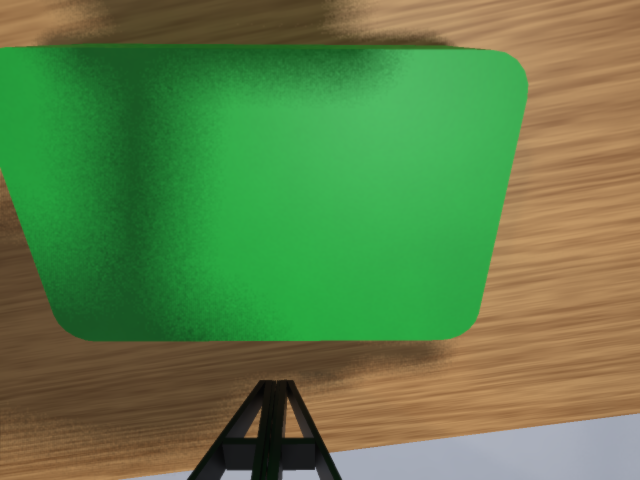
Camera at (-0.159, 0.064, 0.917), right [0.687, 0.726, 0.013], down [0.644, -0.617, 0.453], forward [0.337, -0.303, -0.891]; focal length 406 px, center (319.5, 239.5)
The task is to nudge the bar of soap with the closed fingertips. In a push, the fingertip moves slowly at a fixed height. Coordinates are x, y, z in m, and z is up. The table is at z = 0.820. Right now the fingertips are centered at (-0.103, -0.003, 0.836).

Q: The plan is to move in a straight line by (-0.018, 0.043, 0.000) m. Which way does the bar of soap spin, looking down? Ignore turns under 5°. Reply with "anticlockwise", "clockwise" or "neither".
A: anticlockwise

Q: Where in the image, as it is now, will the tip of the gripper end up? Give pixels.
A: (351, 253)

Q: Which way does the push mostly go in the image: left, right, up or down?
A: up

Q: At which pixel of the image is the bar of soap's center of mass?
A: (268, 195)

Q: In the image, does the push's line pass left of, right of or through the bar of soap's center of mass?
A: Right of it

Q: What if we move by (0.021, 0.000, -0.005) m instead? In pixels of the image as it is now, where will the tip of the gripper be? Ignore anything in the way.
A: (328, 412)

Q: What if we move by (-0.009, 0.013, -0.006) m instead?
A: (287, 330)
